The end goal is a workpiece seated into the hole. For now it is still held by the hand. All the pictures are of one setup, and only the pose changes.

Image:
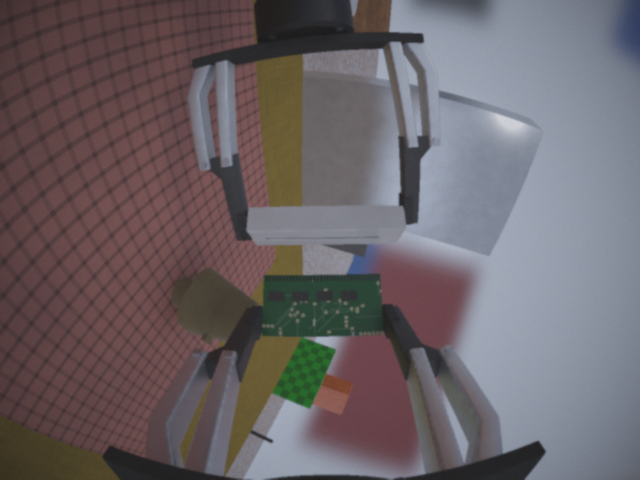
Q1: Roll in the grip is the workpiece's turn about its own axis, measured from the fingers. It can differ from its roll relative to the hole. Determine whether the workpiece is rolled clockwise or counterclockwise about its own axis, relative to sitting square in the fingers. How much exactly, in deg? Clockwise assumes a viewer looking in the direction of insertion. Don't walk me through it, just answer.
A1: 0.0°
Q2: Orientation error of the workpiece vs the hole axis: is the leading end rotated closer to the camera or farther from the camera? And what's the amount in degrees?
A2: 0.0°
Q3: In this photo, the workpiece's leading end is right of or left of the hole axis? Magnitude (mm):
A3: 0.0 mm
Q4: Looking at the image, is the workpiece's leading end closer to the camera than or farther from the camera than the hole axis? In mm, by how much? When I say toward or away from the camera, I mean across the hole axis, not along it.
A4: 0.0 mm
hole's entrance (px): (321, 238)
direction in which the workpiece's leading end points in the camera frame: [-0.01, -0.94, 0.33]

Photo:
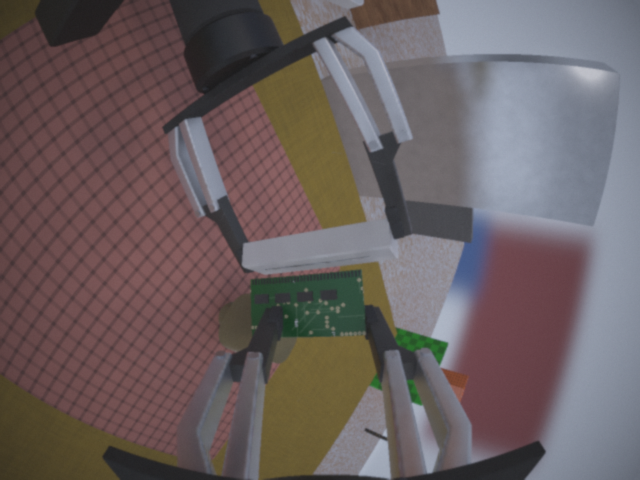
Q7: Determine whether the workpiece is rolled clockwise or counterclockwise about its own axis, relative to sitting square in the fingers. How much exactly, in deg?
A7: counterclockwise, 16.2°
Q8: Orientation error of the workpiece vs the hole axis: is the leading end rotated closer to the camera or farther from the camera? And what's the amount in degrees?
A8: closer, 4.3°
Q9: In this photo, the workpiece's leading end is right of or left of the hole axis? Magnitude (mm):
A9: left, 5.6 mm
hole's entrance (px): (312, 264)
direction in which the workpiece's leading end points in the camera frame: [-0.05, -0.97, 0.25]

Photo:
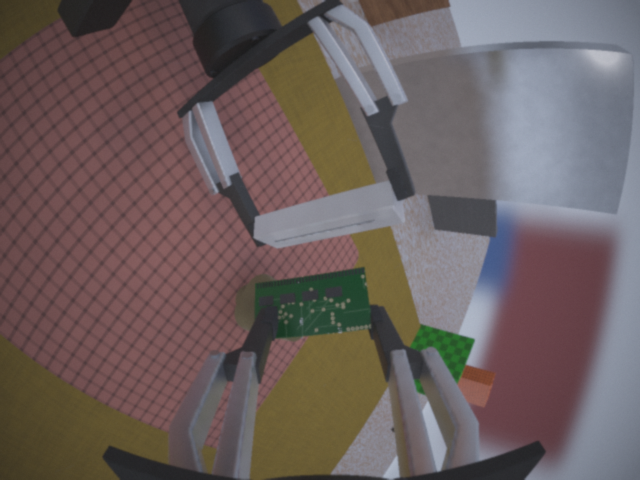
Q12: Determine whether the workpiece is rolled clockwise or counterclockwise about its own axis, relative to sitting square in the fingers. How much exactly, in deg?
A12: counterclockwise, 13.7°
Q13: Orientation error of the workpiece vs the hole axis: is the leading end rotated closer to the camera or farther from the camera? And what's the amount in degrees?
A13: farther, 9.0°
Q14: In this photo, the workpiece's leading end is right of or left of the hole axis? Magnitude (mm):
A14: left, 7.9 mm
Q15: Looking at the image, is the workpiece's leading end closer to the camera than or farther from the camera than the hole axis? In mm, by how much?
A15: farther, 4.5 mm
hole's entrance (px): (320, 232)
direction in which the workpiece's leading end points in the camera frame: [-0.06, -0.88, 0.47]

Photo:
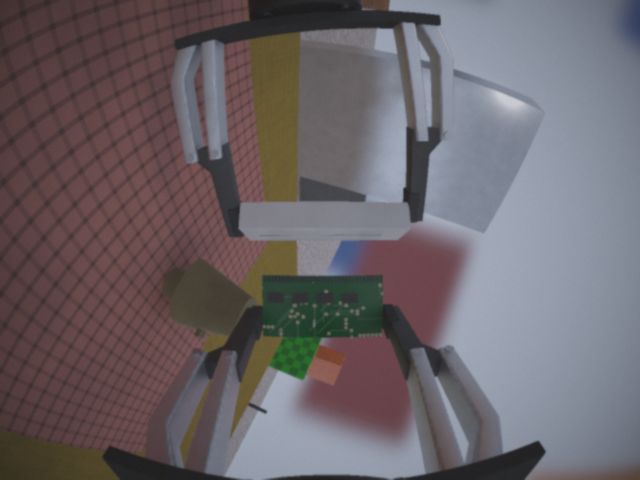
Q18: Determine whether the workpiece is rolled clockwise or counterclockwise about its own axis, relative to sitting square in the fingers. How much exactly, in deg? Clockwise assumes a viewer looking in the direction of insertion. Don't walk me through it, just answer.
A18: counterclockwise, 0.1°
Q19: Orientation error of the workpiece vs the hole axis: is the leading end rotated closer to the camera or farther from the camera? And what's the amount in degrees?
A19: closer, 9.5°
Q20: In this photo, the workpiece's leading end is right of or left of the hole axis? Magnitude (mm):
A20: right, 1.6 mm
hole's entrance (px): (319, 235)
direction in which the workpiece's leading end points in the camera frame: [0.00, -1.00, 0.06]

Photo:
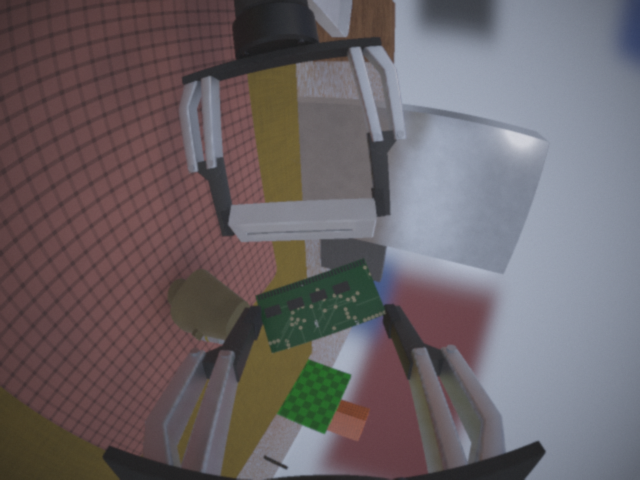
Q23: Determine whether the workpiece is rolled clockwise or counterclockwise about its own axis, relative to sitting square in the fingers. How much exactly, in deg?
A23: counterclockwise, 3.9°
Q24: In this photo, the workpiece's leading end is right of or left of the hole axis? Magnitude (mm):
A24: right, 8.0 mm
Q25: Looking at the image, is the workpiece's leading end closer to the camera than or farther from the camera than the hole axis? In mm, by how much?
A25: closer, 4.1 mm
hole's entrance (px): (297, 232)
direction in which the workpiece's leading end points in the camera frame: [-0.32, -0.86, 0.40]

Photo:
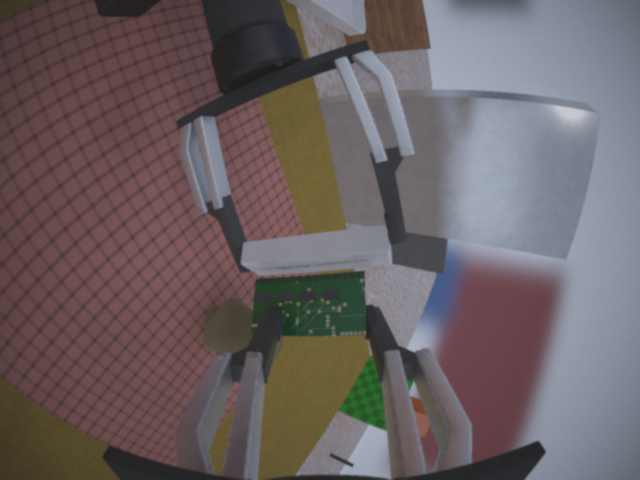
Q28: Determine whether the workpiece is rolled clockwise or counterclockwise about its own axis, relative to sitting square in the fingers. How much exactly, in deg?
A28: counterclockwise, 16.5°
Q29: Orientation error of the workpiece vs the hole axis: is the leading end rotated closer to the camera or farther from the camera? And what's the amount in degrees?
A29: 0.0°
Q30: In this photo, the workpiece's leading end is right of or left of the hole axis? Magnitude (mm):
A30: left, 1.9 mm
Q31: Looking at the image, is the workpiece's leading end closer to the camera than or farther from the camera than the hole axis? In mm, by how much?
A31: closer, 6.8 mm
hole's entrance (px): (310, 265)
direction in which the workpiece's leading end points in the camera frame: [0.02, -0.91, 0.41]

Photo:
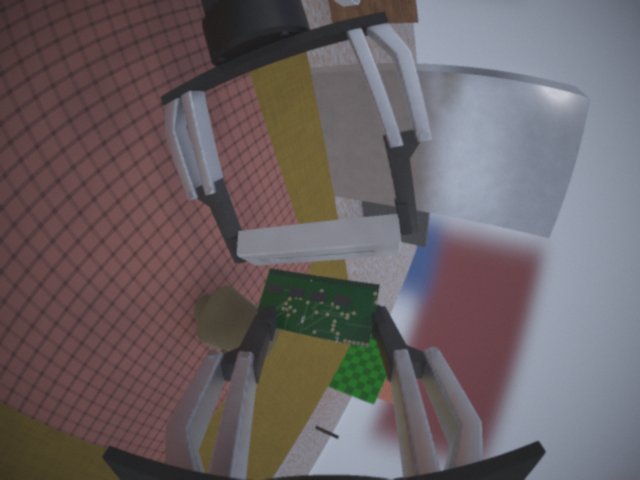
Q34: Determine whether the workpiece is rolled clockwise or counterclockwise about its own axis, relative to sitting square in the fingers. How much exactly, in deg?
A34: counterclockwise, 12.2°
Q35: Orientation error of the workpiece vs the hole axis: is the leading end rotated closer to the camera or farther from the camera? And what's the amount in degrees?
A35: farther, 6.5°
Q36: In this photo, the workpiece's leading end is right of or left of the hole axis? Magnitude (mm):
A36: right, 5.0 mm
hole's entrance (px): (313, 256)
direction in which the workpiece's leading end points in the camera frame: [0.23, -0.88, 0.41]

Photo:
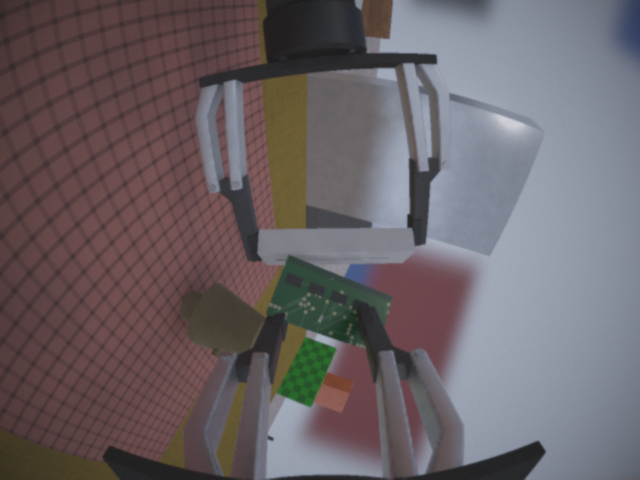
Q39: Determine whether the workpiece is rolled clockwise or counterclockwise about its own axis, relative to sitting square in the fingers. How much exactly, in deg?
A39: clockwise, 15.6°
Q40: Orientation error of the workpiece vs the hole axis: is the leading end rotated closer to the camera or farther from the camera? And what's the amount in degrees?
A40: farther, 1.8°
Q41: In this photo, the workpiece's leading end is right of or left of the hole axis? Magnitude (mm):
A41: right, 6.8 mm
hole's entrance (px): (331, 259)
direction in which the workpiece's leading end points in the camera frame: [0.33, -0.89, 0.31]
